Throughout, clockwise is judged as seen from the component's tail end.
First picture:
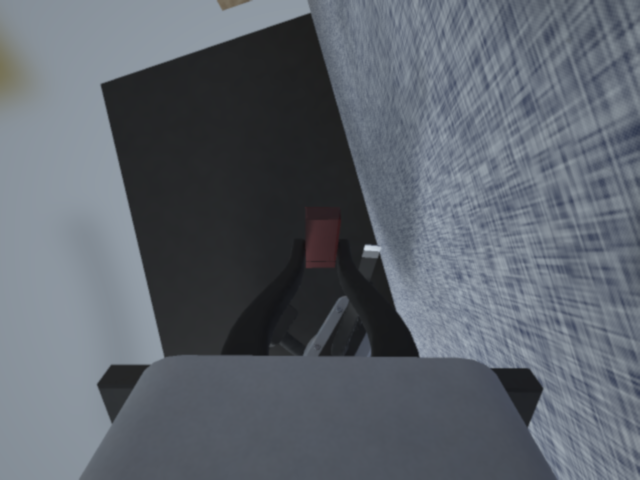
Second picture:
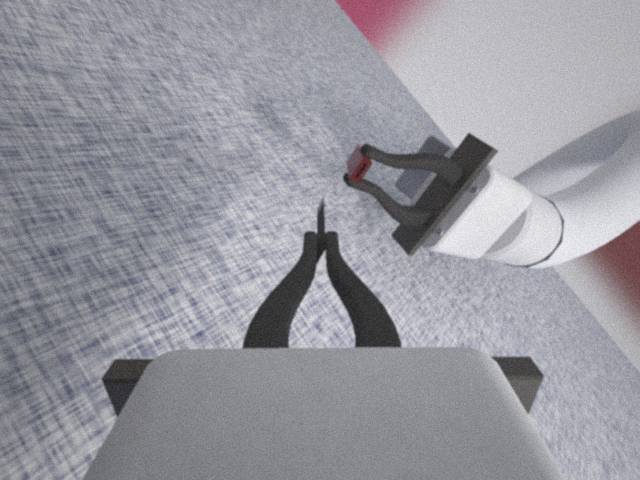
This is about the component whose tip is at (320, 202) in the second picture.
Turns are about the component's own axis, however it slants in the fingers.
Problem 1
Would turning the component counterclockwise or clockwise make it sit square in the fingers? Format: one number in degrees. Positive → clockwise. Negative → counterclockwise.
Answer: -27
